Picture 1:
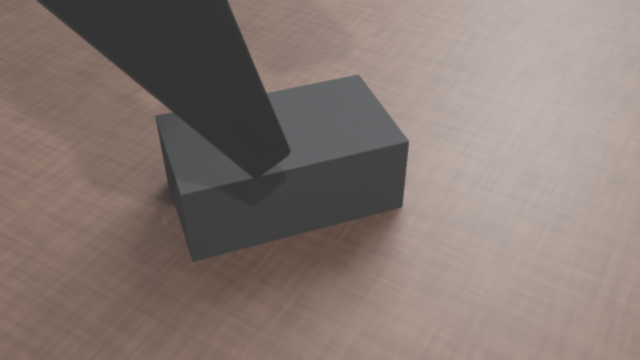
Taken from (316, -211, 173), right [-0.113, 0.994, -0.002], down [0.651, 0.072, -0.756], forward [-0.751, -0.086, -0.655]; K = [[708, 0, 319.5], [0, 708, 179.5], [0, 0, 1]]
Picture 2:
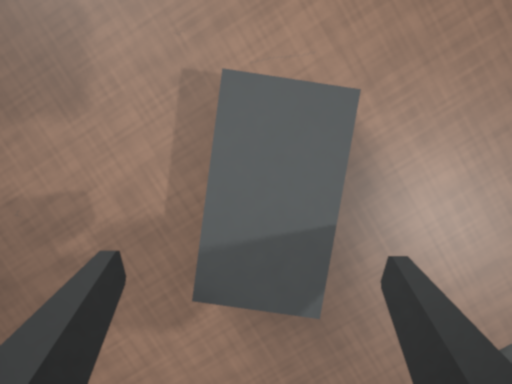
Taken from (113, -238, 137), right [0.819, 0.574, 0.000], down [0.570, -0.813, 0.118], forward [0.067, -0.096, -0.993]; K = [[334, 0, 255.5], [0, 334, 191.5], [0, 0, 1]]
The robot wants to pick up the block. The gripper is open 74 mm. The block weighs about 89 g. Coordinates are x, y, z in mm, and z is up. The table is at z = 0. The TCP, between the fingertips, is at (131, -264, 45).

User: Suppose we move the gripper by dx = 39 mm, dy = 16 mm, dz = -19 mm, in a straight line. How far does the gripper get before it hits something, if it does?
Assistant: About 33 mm

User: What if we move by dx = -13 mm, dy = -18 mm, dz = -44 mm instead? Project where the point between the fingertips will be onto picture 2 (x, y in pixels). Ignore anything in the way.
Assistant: (203, 246)
